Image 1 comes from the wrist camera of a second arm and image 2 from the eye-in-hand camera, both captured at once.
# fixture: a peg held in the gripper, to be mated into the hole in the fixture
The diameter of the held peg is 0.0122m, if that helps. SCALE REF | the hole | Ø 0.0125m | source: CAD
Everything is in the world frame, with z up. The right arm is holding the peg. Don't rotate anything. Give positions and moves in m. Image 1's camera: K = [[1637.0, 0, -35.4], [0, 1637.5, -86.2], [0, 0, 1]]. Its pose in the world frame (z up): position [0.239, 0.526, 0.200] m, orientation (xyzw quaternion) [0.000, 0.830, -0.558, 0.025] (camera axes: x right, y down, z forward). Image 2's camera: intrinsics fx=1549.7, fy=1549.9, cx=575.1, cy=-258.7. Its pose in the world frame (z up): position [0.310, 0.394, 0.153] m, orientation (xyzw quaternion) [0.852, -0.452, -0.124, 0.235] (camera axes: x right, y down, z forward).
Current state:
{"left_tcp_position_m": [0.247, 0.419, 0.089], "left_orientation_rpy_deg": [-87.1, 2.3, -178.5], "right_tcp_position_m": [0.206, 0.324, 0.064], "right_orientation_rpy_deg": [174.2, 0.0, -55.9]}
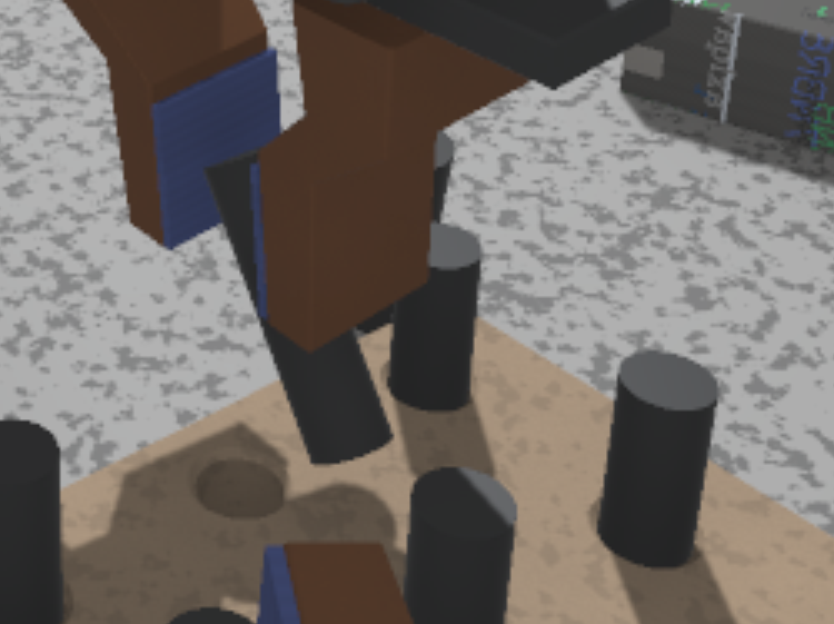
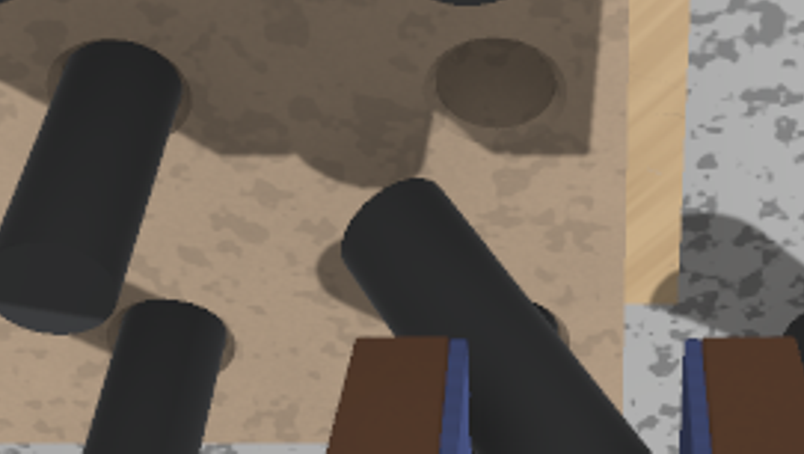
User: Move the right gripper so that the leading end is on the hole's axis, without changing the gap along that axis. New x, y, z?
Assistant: [0.221, 0.322, 0.064]
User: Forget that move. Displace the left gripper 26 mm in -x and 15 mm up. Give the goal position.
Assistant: [0.221, 0.419, 0.104]
